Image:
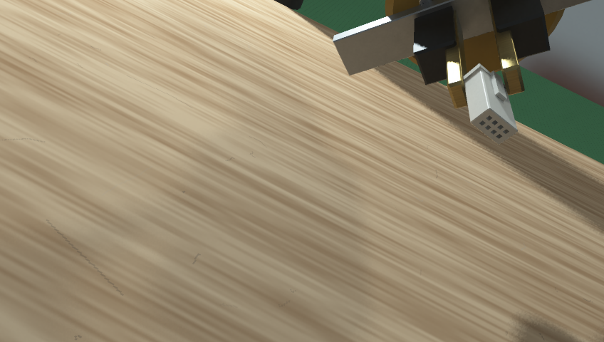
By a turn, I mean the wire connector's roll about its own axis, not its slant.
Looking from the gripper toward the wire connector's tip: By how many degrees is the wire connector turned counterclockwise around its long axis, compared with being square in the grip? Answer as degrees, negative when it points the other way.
-28
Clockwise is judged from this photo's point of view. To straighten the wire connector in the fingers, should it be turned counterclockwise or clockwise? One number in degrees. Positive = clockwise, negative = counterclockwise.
+28
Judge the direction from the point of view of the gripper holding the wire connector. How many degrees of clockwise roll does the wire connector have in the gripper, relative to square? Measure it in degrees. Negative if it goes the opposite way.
+28
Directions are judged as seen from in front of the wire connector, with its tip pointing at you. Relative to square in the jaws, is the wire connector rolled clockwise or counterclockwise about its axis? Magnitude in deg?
28 degrees counterclockwise
